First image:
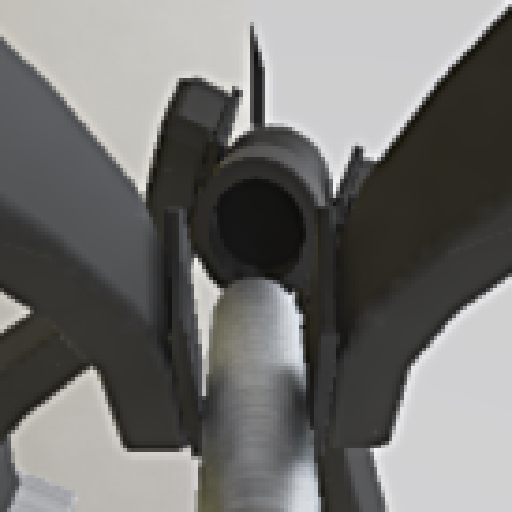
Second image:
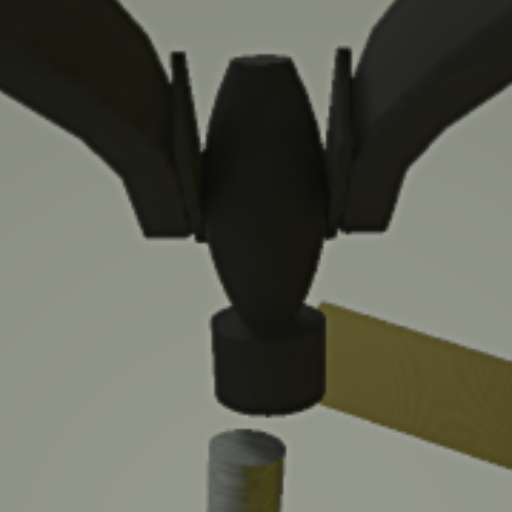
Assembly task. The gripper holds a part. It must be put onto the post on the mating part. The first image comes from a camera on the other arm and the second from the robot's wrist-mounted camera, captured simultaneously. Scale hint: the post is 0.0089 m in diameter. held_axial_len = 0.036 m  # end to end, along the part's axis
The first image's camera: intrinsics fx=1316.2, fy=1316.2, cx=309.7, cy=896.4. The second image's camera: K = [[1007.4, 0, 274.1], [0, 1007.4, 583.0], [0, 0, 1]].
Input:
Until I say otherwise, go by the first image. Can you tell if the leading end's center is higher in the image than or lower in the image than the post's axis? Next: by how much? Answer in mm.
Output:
Higher, 7.8 mm
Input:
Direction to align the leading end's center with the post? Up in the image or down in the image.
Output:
Down
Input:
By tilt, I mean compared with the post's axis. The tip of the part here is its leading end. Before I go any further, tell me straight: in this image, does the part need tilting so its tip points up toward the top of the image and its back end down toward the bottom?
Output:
No
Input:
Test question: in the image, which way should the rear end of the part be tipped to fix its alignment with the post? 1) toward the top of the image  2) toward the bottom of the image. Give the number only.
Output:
1
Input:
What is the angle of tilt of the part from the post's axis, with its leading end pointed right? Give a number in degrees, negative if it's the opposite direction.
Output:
-5
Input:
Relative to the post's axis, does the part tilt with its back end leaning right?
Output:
Yes
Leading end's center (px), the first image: [257, 233]
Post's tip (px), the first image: [255, 325]
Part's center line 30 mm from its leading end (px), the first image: [277, 183]
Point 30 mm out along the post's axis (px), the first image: [253, 254]
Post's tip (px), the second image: [247, 446]
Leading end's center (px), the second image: [270, 393]
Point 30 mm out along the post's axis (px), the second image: [262, 173]
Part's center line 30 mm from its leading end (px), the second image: [262, 122]
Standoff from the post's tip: 3.4 mm
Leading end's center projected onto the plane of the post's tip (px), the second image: [268, 419]
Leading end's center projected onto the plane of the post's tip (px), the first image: [257, 240]
